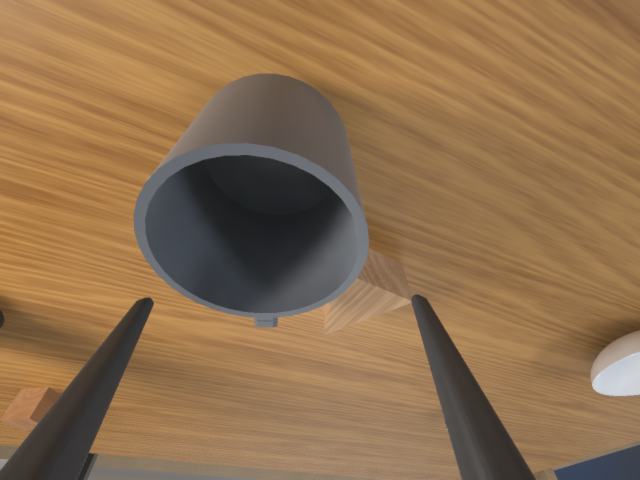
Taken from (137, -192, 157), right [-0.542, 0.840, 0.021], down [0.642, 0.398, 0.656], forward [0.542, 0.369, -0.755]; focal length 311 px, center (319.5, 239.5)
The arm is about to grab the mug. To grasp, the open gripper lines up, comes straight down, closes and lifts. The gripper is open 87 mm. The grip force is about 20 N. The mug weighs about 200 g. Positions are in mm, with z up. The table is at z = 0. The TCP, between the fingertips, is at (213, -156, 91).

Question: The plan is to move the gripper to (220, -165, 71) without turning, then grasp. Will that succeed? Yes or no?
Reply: Yes

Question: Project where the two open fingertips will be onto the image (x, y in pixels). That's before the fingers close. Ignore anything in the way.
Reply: (143, 260) and (368, 258)

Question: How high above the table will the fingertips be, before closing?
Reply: 71 mm
